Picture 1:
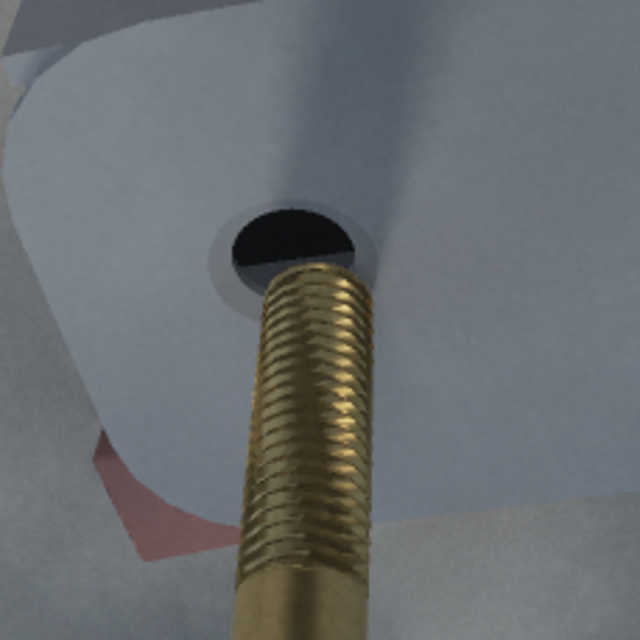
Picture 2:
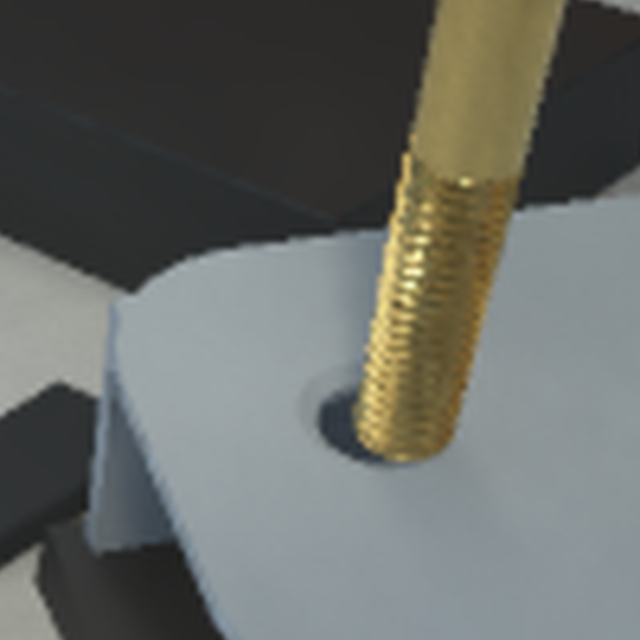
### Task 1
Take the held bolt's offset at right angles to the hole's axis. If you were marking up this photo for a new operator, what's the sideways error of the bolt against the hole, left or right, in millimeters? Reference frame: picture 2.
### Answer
Right, 3.2 mm
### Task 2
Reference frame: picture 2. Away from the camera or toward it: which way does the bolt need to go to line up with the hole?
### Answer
away
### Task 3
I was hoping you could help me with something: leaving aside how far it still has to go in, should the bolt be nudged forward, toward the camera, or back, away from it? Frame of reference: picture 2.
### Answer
back
